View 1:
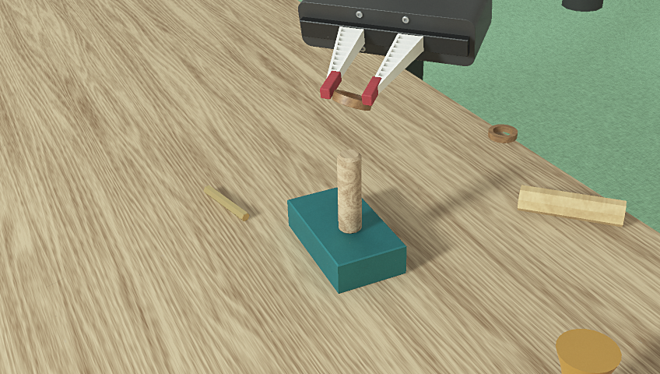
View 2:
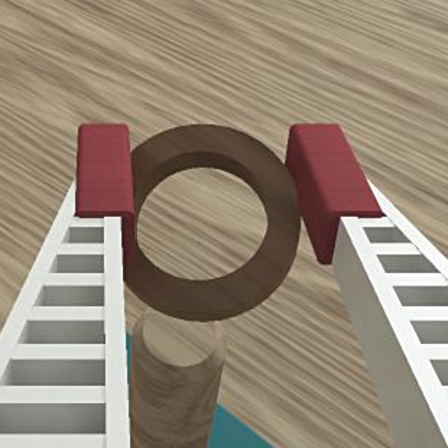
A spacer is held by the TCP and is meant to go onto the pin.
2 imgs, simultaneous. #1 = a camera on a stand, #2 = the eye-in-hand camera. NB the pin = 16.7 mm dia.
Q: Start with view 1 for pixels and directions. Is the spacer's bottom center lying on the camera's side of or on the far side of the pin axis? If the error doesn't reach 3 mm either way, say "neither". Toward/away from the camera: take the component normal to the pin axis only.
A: far side
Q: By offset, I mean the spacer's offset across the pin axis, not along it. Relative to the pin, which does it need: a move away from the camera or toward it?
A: toward
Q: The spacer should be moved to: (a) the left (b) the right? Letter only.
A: a
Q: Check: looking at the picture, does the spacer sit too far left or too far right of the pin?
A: Too far right
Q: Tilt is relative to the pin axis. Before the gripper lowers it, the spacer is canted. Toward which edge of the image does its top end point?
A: Right
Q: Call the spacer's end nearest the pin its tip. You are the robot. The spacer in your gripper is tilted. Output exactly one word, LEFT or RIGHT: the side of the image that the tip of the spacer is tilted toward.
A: LEFT
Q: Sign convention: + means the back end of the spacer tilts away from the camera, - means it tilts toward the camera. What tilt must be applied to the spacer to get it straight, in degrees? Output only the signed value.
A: -17
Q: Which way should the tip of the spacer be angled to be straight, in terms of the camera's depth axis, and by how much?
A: Away from the camera, 17°
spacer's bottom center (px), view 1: (351, 104)
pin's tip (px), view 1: (349, 153)
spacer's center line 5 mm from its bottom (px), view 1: (353, 97)
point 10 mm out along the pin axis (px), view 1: (348, 140)
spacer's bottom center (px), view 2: (201, 227)
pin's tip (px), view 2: (179, 333)
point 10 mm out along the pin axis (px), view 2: (183, 299)
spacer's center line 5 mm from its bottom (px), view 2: (199, 215)
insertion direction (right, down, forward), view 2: [0.00, 0.73, 0.69]
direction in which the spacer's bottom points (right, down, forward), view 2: [0.18, 0.41, 0.90]
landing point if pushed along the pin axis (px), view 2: (183, 361)
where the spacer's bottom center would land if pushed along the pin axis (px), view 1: (351, 150)
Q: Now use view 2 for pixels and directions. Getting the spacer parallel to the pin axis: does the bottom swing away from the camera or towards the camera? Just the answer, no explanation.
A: towards
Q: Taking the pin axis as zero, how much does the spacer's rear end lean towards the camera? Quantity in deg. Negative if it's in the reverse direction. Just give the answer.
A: 23
